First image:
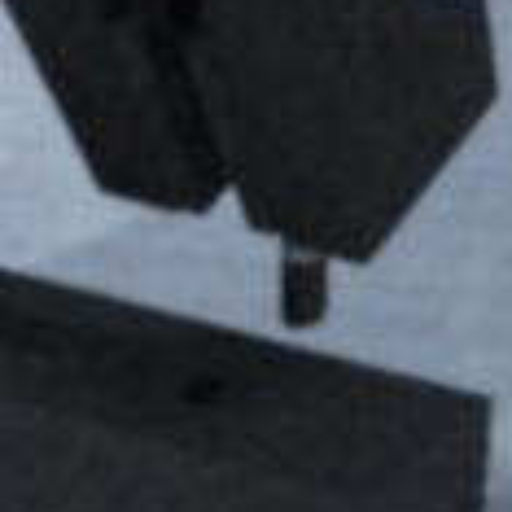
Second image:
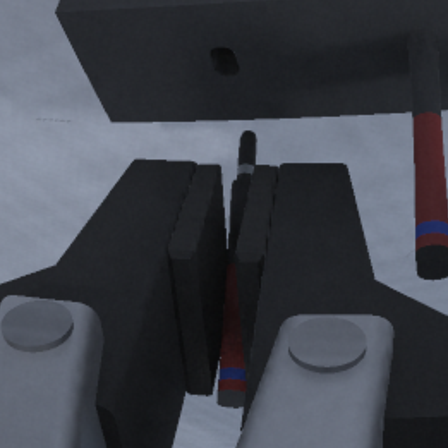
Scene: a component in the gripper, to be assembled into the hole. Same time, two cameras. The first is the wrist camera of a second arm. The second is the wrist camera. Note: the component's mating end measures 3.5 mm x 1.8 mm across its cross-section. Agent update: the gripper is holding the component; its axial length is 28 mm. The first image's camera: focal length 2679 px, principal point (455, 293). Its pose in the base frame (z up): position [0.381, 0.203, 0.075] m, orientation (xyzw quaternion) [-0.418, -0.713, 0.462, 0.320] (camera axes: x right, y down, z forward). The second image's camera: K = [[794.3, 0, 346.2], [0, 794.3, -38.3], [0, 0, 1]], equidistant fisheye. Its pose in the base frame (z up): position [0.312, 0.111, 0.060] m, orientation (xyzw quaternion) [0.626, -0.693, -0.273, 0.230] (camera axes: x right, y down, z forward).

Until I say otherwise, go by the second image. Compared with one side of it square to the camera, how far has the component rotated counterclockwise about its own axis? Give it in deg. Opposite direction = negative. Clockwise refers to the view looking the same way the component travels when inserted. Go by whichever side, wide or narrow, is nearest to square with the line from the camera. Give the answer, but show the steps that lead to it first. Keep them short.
Across its leading end, its midline runs from (241, 136) to (254, 138)
Square to the camera, that would run from (241, 136) to (254, 137)
So it's rolled about 1° clockwise
Answer: -1
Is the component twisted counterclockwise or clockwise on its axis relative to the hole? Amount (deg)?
Clockwise, 15 degrees
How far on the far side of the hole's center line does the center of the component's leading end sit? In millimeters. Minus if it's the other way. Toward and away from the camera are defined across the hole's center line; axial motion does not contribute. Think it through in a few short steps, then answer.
The second image: leading end at (248, 137), hole at (224, 62)
The first image: leading end at (303, 323), hole at (200, 388)
Let g be the gap along the axis, d the offset away from the second image's camera, and s the offset to the right in the second image
s ≈ 3.4 mm
In the second image it looks 7.4 mm out along the axis: 0.77 g + 0.64 d - 0.02 s = 7.4
In the first image it looks 6.2 mm across the axis (right is positive): 0.74 d - 0.67 s = 6.2
Solving: g = 0.2 mm, d = 11.5 mm
Answer: +11.5
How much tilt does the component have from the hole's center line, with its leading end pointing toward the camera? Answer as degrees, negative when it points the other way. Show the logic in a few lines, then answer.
If it were straight, the component would be seen about 55° from end-on
It's seen about 56° from end-on
Its tail end leans 56 - 55 = 1° away from the camera, so its leading end points toward the camera
Answer: +1
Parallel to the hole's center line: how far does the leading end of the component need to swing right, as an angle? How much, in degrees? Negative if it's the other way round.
+2
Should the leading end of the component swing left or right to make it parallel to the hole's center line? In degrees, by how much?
Right, 2 degrees
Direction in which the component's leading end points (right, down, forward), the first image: [-0.05, 0.94, 0.33]
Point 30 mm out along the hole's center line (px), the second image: (178, 370)
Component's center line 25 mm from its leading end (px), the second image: (234, 365)
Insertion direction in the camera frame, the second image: [0.02, -0.67, 0.75]
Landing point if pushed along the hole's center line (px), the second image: (248, 136)
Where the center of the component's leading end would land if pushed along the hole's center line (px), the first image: (303, 326)
